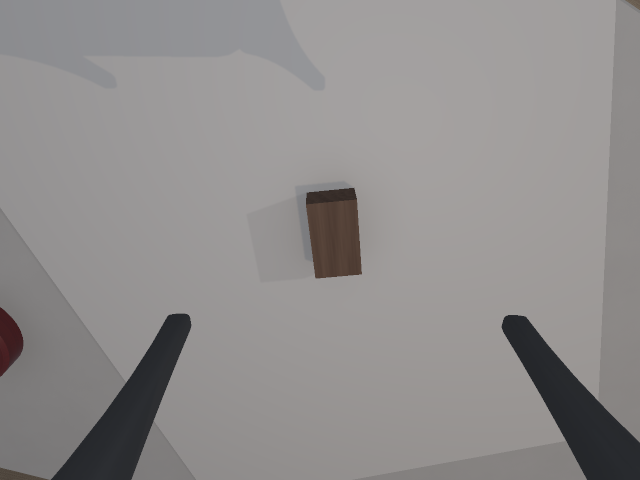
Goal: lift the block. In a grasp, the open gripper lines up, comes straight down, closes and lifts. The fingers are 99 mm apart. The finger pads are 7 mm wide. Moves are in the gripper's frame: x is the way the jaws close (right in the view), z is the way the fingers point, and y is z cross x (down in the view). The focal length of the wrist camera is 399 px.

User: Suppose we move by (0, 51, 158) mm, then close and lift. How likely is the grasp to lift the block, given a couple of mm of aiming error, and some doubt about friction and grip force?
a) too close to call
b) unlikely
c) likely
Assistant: c
